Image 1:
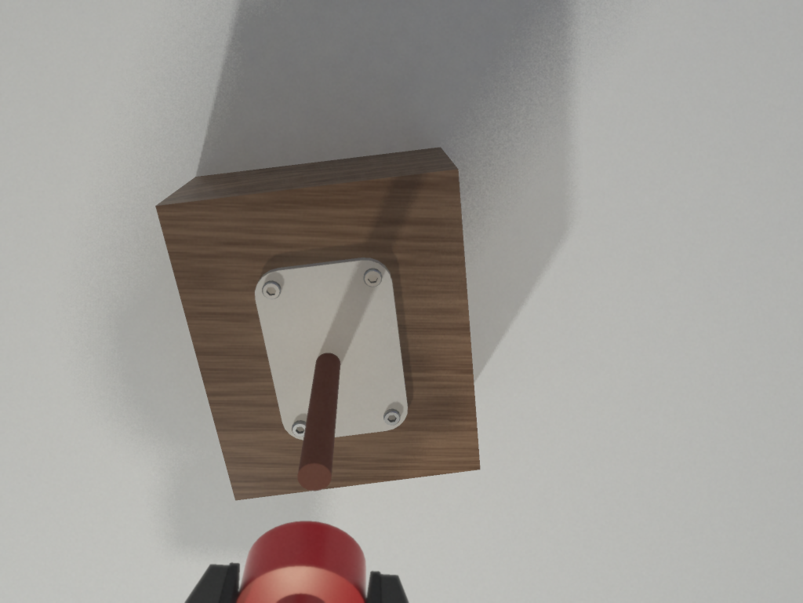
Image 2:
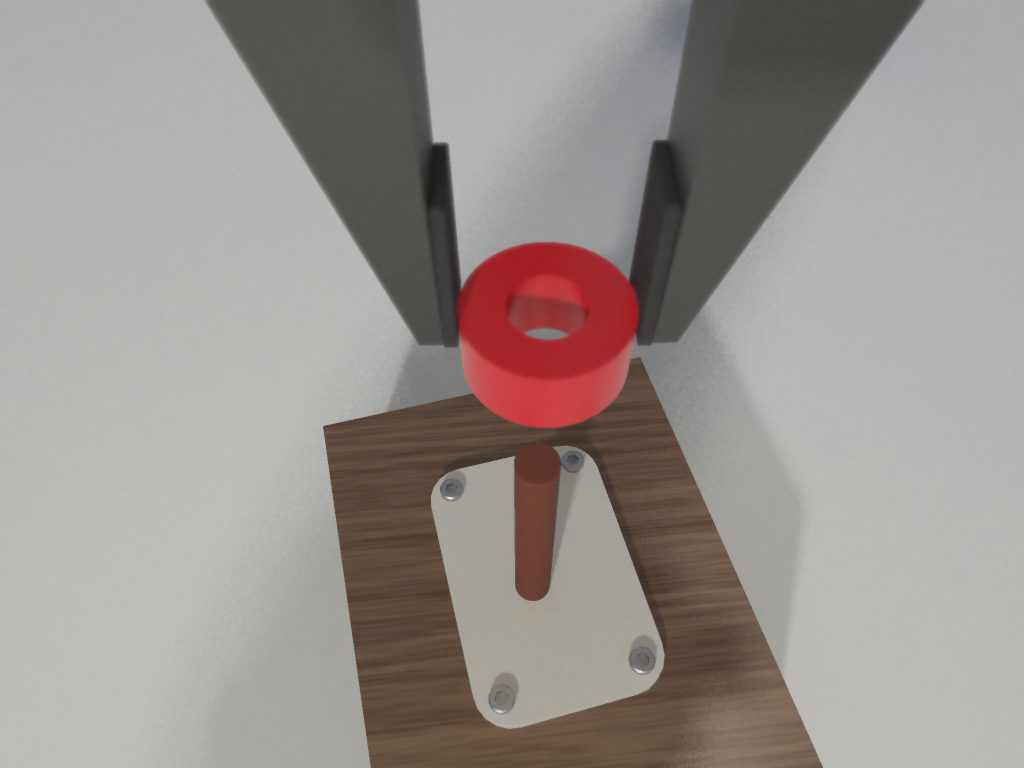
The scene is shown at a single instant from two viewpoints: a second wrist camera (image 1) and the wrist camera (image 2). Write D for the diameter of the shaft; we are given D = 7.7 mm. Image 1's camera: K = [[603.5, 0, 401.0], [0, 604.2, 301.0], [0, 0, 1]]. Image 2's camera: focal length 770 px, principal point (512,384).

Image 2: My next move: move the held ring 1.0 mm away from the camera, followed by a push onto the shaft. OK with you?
No. That move goes the wrong way. Move the held ring 1.0 mm toward the camera. Then guide it straight on.
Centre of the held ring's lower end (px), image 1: (306,566)
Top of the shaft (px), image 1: (314,477)
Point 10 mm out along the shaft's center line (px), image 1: (310,507)
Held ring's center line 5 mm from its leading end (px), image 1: (304,588)
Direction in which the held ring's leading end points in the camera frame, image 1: [-0.05, -0.38, 0.92]
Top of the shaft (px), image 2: (537,462)
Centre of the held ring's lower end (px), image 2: (545,358)
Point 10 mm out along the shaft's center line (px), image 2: (538,430)
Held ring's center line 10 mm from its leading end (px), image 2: (547,310)
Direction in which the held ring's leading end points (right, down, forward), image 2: [0.01, 0.57, 0.82]
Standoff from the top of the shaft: 26.9 mm
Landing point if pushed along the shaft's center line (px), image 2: (540,457)
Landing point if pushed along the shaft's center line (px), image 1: (317,473)
